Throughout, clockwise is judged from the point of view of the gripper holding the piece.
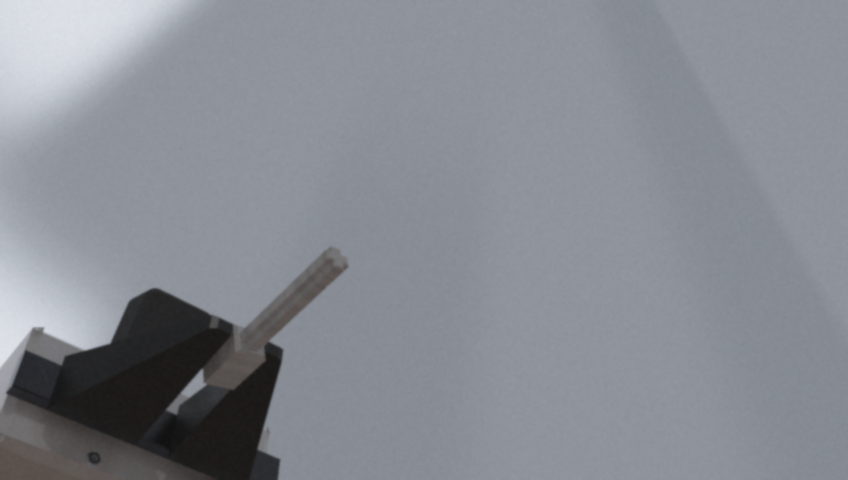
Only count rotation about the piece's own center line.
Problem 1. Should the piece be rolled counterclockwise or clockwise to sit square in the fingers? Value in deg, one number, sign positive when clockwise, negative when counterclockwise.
-14
